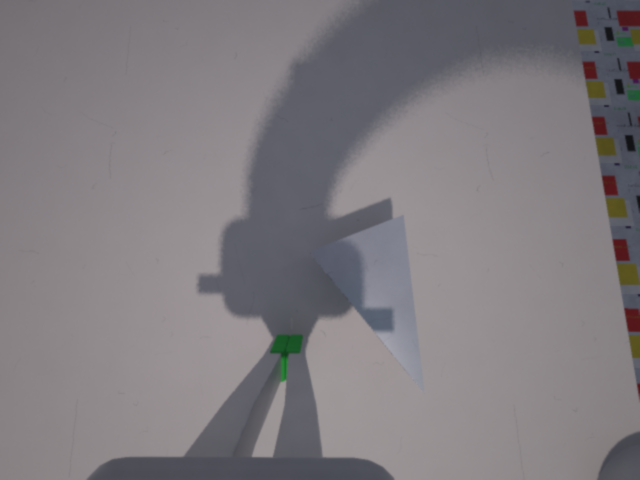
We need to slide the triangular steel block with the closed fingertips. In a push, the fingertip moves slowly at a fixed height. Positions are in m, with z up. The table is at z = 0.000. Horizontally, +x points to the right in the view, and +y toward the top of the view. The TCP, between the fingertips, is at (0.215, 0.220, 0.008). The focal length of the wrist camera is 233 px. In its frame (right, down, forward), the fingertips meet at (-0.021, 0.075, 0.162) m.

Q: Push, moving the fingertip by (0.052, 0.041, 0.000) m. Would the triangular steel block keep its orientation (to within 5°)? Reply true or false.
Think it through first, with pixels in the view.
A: The push goes from (289, 348) to (363, 287).
In the view, it goes mostly right.
The center of mass is at (372, 282).
The push's line passes through the center of mass.
Pushing right, through the center of mass, slides it with almost no turn.
Answer: true
